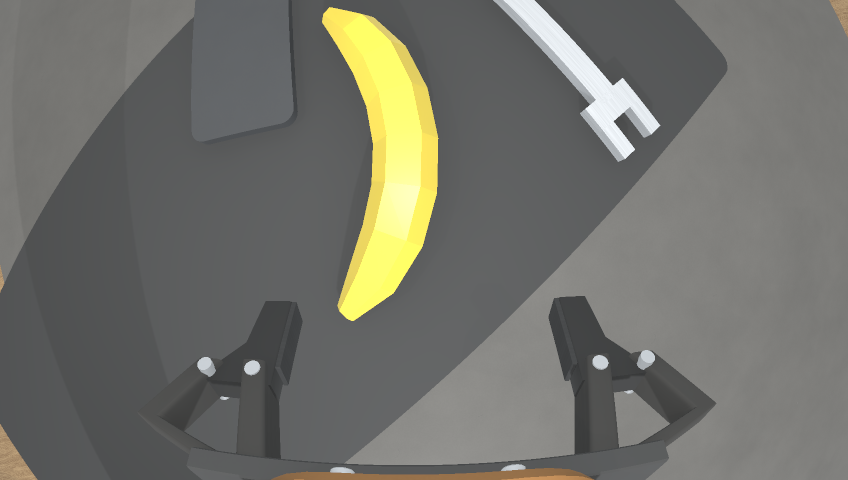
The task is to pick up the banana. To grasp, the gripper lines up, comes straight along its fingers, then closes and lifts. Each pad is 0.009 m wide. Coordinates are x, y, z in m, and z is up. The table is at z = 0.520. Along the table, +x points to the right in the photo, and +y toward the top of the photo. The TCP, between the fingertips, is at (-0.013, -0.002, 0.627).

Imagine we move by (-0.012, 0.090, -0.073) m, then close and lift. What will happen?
The fingers miss it, and close on air.

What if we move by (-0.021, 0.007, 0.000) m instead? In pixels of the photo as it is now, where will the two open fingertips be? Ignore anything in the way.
(239, 288) and (485, 286)

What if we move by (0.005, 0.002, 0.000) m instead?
(316, 305) and (566, 300)
